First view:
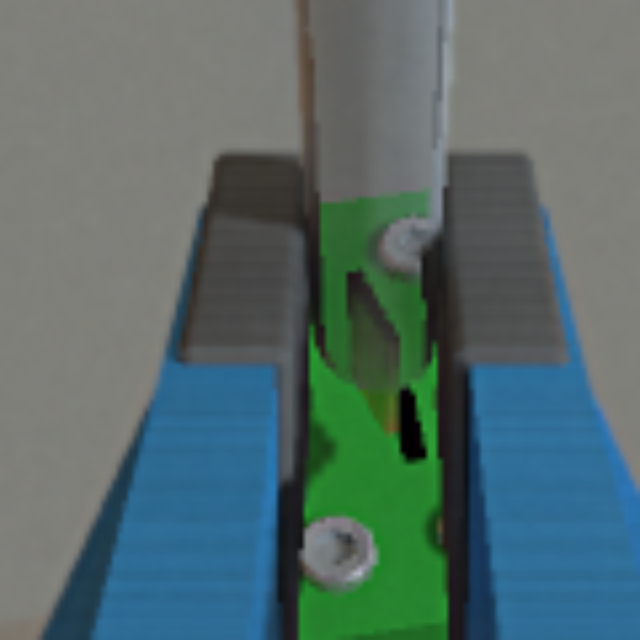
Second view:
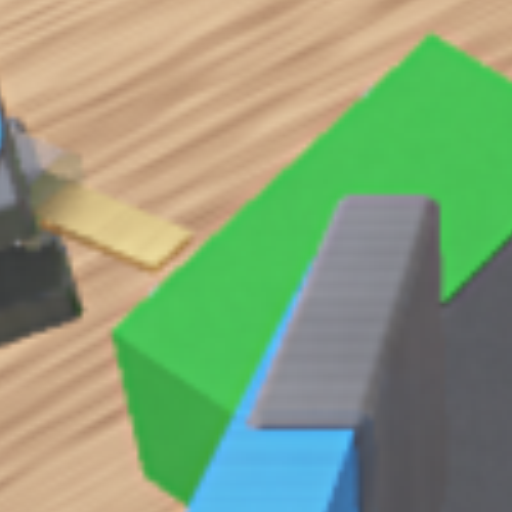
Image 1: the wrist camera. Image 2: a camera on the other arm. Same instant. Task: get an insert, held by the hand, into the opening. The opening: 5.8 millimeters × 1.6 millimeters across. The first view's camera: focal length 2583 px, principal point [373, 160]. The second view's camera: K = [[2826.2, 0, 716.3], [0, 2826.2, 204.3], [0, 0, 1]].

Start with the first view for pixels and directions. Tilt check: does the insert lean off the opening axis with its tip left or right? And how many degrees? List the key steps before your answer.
Tip at [373, 401]
30 mm back along its center line: [373, 171]
If it were straight, that would be at [368, 86]
The difference has a component of 4.8 px right
At about 19.1 px/mm, that's 4.8 / 19.1 = 0.3 mm
Its rear end leans asin(0.3 / 30) = 1° that way, so its tip points left
Final answer: 1° left
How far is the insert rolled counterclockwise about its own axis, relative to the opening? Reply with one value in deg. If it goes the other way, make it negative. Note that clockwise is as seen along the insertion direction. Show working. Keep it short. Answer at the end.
Across its tip, its midline runs from [366, 404] to [379, 397]
Matched to the opening, that would run from [366, 402] to [380, 399]
So it's rolled about 17° counterclockwise
Final answer: 17
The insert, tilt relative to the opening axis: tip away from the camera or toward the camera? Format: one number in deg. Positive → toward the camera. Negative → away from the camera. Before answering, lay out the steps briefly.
Tip at [373, 401]
30 mm back along its center line: [373, 171]
If it were straight, that would be at [368, 86]
The difference has a component of 78.6 px toward the camera
At about 14.73 px/mm, that's 78.6 / 14.73 = 5.3 mm
Its rear end leans asin(5.3 / 30) = 10° that way, so its tip points away from the camera
Final answer: -10
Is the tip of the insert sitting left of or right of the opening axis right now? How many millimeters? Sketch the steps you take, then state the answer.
Tip at [373, 401], opening at [408, 424]
Gap along the axis ≈ 7.0 mm
Pushed straight in, it lands at [374, 461]
Its miss has a component of 34.3 px left
Scale that way ≈ 15.53 px/mm
Offset = 34.3 / 15.53 = 2.2 mm
Final answer: 2.2 mm left
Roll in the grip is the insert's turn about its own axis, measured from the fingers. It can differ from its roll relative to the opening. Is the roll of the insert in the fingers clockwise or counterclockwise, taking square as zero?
Counterclockwise
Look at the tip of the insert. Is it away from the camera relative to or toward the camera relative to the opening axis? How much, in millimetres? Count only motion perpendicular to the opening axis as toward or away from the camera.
2.8 mm toward
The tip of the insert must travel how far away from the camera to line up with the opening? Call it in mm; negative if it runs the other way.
2.8
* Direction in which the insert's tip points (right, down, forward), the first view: [0.00, 0.48, 0.88]
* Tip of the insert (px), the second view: [174, 253]
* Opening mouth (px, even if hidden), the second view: [265, 258]
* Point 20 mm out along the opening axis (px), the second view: [60, 124]
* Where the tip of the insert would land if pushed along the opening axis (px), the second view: [247, 301]
